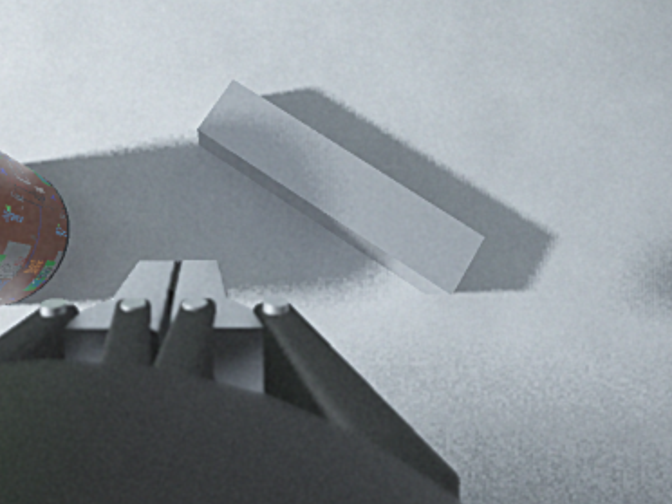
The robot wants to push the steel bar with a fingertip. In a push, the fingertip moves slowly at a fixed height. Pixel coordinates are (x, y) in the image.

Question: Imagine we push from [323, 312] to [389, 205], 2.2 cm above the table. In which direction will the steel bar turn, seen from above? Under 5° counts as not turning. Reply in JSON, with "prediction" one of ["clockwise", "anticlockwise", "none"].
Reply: {"prediction": "anticlockwise"}
